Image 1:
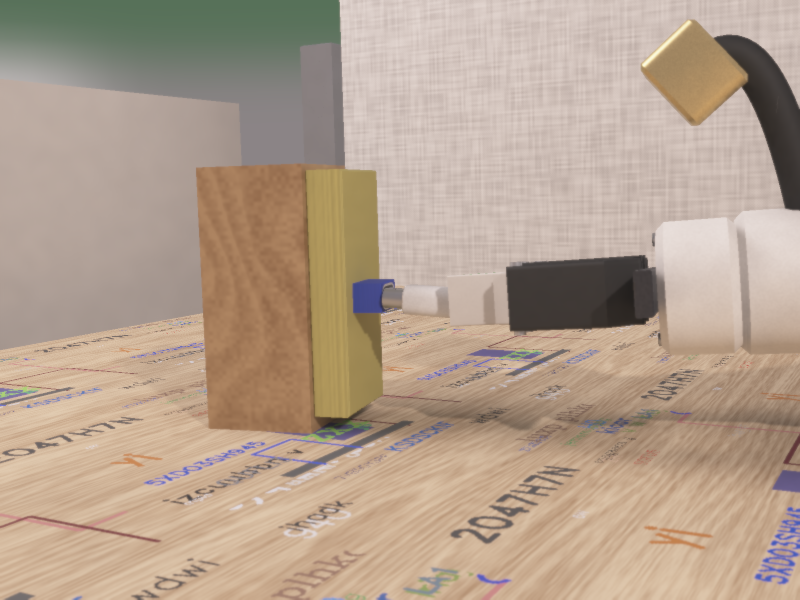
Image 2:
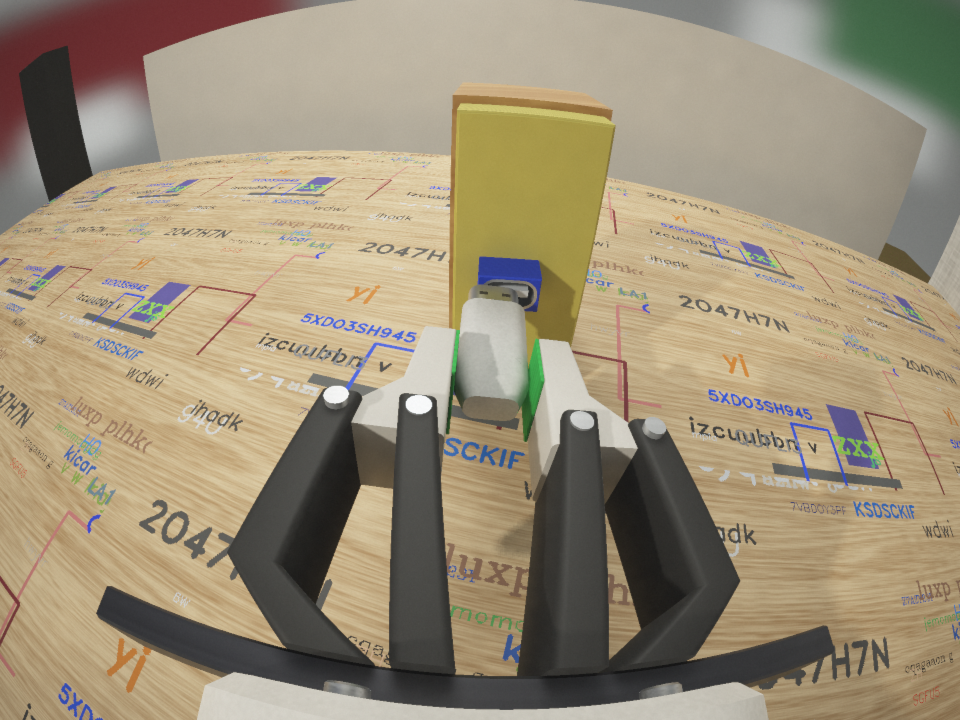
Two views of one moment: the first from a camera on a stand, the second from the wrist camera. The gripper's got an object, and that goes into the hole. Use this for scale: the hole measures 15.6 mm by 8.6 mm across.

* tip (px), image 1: (387, 297)
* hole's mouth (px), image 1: (388, 295)
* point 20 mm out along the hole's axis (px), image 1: (435, 296)
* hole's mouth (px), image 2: (508, 294)
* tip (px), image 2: (493, 296)
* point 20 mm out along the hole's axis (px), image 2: (510, 335)
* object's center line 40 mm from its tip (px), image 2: (490, 400)
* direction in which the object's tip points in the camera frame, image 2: [0.03, -0.72, 0.70]
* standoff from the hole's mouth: 1.0 mm
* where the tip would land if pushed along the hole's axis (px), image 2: (493, 294)
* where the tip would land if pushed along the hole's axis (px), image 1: (384, 297)
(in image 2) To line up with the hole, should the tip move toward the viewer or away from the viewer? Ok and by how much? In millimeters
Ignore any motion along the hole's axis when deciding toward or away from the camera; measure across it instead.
away, 0.2 mm
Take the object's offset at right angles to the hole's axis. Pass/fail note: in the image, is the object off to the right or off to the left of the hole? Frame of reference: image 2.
Off to the left
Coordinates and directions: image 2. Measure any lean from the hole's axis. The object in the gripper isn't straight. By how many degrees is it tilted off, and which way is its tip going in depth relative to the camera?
4°, tip toward the camera
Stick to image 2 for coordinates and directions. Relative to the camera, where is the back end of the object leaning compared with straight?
Away from the camera
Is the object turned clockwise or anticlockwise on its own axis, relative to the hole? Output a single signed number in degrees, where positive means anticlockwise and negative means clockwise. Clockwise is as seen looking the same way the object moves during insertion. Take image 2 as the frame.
-4
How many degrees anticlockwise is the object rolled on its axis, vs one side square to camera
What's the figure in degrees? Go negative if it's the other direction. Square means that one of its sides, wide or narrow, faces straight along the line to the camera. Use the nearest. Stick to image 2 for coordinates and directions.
-7
